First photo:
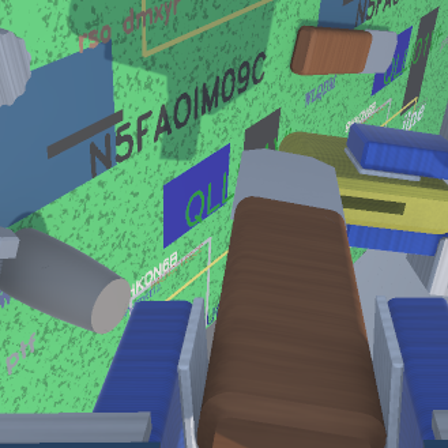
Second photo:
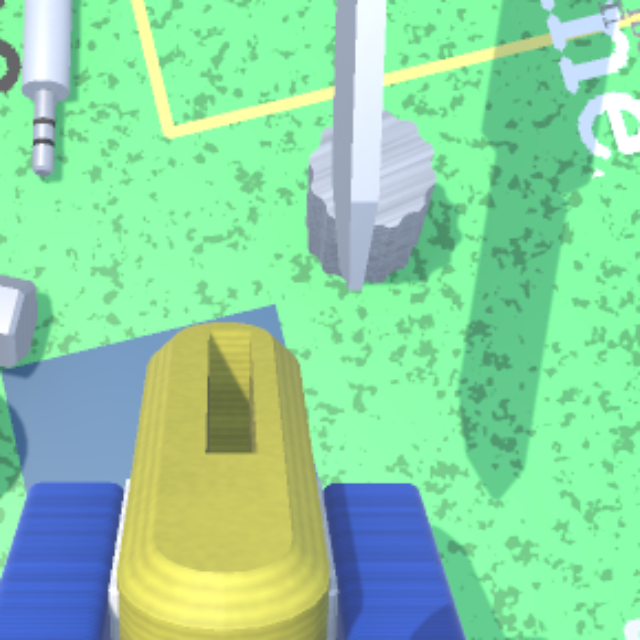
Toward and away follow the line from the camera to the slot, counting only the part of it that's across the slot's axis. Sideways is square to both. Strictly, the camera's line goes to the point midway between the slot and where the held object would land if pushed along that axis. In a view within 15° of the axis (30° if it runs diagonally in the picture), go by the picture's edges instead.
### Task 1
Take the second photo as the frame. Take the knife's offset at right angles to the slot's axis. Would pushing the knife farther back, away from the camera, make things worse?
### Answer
Yes
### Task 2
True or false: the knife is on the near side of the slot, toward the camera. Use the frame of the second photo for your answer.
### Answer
False
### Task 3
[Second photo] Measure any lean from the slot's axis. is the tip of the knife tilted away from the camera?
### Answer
no
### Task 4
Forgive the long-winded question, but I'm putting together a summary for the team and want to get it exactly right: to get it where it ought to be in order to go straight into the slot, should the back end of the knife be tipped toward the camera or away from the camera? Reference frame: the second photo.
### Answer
Toward
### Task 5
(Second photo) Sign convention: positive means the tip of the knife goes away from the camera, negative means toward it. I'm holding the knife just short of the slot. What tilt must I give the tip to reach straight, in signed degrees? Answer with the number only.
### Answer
8
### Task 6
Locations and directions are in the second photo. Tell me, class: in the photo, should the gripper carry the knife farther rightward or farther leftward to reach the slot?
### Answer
It should carry it farther leftward.
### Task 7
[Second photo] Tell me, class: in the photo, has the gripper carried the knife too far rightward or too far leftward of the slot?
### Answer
It has carried it too far rightward.
